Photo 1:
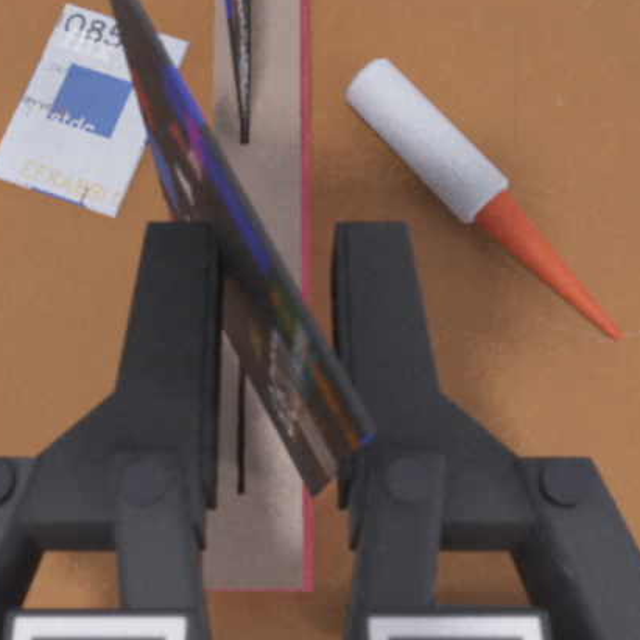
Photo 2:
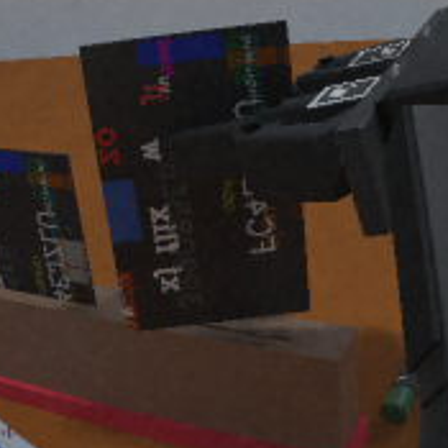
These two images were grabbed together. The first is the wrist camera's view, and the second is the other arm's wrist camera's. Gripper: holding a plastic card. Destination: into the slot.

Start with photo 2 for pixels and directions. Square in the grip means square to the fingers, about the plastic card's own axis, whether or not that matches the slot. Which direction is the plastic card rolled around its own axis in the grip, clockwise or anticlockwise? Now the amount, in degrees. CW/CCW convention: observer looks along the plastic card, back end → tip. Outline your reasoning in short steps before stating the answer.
Across its tip, its midline runs from (132, 331) to (305, 311)
Square in the fingers, that would run from (143, 310) to (301, 333)
So it's rolled about 28° anticlockwise
=> Anticlockwise, 28°
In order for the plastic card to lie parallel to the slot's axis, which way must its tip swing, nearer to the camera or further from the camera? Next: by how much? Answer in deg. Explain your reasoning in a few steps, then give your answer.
Tip at (218, 321)
50 mm back along its center line: (199, 163)
If it were straight, that would be at (200, 165)
The difference has a component of 2.7 px further from the camera
At about 1.46 px/mm, that's 2.7 / 1.46 = 1.8 mm
Its back end leans asin(1.8 / 50) = 2° that way, so its tip points nearer to the camera
=> Further, 2°
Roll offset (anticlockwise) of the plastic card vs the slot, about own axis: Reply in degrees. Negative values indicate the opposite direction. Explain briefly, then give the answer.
Across its tip, its midline runs from (132, 331) to (305, 311)
Matched to the slot, that would run from (143, 310) to (301, 333)
So it's rolled about 28° anticlockwise
=> 28
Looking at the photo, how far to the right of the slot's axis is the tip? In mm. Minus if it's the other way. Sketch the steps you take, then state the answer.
Tip at (218, 321), slot at (206, 325)
Gap along the axis ≈ 1.9 mm
Pushed straight in, it lands at (219, 327)
Its miss has a component of 12.8 px to the right
Scale that way ≈ 3.4 px/mm
Offset = 12.8 / 3.4 = 3.8 mm
=> 3.8
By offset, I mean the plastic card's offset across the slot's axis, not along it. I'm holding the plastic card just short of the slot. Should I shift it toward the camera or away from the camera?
I should shift it away from the camera.
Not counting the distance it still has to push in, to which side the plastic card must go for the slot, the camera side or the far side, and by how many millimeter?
To the far side, 1.9 mm.
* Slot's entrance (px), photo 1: (242, 339)
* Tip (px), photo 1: (242, 360)
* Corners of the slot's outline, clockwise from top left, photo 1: (240, 203), (247, 203), (244, 487), (236, 487)
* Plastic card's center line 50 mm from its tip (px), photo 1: (233, 278)
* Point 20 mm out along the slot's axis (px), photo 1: (235, 313)
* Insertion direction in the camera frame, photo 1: [0.01, 0.26, 0.96]
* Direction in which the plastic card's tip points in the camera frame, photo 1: [-0.02, 0.28, 0.96]
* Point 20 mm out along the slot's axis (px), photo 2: (199, 266)
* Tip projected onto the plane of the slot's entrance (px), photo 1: (242, 362)
